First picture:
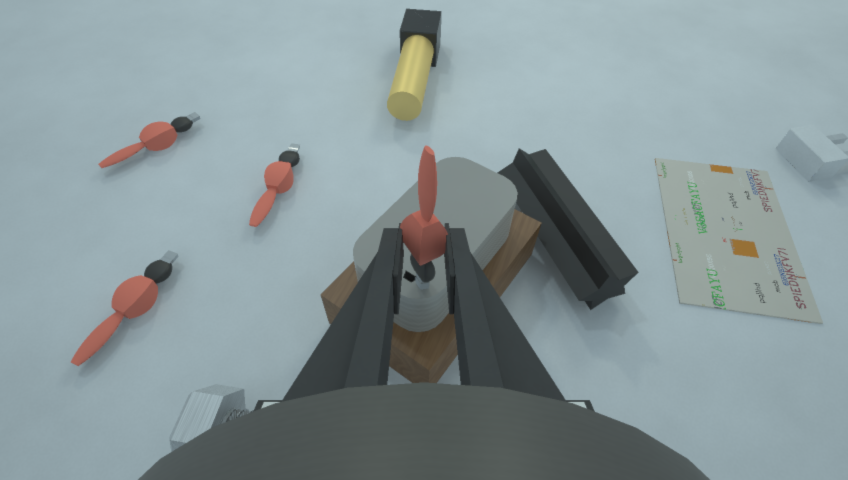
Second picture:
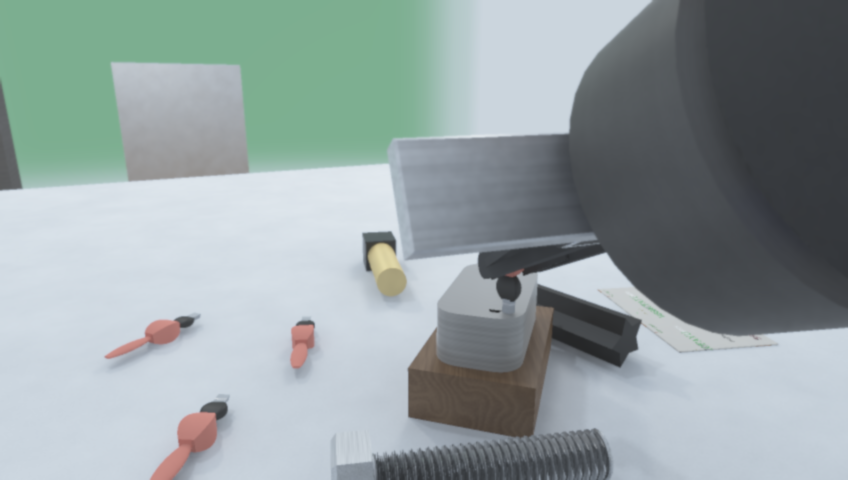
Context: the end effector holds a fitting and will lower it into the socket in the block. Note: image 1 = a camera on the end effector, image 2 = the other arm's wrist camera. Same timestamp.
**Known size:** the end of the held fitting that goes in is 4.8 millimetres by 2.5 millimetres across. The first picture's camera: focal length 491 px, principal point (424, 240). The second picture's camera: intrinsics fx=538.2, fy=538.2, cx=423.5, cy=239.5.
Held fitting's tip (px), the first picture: (421, 284)
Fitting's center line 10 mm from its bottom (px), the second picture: (508, 286)
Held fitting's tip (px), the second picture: (507, 312)

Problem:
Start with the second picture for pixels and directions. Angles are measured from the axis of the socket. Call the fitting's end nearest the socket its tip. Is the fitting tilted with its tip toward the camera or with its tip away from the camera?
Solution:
It's tilted 3° with its tip toward the camera.

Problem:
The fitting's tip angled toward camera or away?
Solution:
toward
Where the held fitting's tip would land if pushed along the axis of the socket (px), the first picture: (421, 284)
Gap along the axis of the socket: 0 mm
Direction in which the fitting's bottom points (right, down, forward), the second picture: [-0.02, 0.97, 0.22]

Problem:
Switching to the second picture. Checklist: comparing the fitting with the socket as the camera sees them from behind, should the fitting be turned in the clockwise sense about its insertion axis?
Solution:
No

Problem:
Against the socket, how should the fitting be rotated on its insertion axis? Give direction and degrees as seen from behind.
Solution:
Anticlockwise 23°
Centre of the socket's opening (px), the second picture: (494, 311)
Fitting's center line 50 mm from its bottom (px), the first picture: (428, 160)
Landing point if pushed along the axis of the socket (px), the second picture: (507, 312)
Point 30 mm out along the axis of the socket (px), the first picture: (408, 214)
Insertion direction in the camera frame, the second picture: [0.00, 0.96, 0.27]
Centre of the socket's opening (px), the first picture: (409, 277)

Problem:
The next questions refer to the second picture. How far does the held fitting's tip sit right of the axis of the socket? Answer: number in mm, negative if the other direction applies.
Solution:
5
